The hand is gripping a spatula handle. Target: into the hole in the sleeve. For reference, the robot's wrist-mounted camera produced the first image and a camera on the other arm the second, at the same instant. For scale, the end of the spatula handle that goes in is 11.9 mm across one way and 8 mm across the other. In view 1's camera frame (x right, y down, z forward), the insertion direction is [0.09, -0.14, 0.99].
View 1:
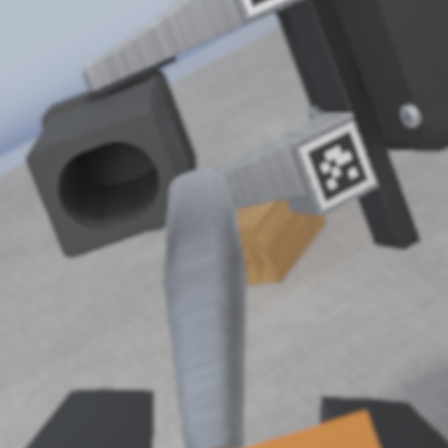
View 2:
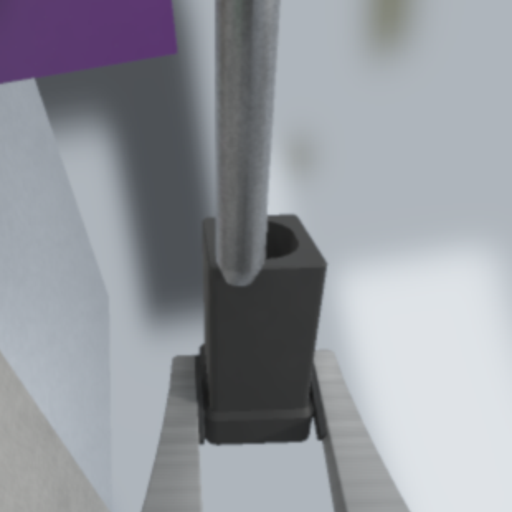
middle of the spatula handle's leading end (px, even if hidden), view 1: [199, 186]
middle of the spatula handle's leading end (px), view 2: [238, 275]

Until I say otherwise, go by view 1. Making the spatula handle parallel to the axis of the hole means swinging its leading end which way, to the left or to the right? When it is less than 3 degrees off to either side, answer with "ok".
ok
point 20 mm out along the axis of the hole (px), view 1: [100, 213]
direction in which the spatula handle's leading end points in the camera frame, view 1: [0.09, -0.14, 0.99]
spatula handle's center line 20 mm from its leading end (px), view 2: [241, 161]
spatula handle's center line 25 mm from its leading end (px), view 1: [201, 222]
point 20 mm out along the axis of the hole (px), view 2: [263, 137]
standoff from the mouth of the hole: 0.1 mm
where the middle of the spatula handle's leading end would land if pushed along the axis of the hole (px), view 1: [199, 186]
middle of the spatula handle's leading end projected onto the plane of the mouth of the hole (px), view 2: [238, 276]
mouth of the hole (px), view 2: [258, 238]
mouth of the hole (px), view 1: [108, 185]

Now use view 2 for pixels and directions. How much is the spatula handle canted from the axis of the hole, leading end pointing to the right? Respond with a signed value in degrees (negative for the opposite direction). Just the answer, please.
0
